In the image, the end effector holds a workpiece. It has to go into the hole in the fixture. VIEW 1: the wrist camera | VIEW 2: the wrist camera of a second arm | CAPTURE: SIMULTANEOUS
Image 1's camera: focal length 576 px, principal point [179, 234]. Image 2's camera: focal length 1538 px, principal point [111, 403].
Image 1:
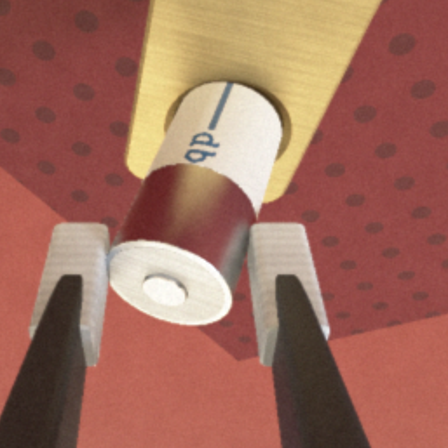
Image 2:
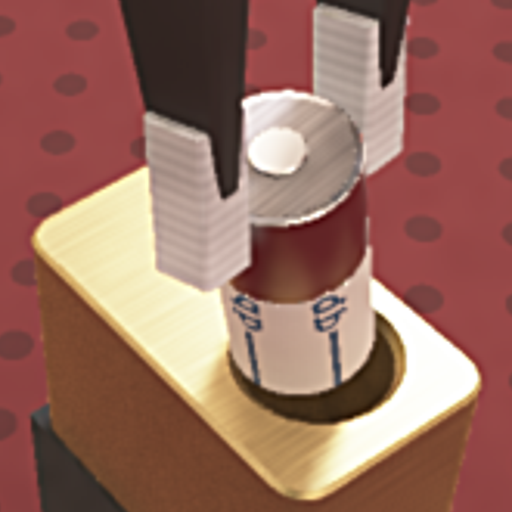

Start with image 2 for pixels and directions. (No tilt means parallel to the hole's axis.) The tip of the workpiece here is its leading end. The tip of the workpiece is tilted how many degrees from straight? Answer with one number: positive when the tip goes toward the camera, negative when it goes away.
-9°
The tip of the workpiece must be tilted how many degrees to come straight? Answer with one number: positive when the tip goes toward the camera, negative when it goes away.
+9°
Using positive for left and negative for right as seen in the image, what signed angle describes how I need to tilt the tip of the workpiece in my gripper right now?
7°
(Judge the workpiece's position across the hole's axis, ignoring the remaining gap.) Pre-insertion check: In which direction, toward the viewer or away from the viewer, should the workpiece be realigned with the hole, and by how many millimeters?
Toward the viewer, 2.5 mm
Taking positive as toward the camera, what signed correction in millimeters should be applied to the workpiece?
+2.5 mm
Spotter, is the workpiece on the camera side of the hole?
No
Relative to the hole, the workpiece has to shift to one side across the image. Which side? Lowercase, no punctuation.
right
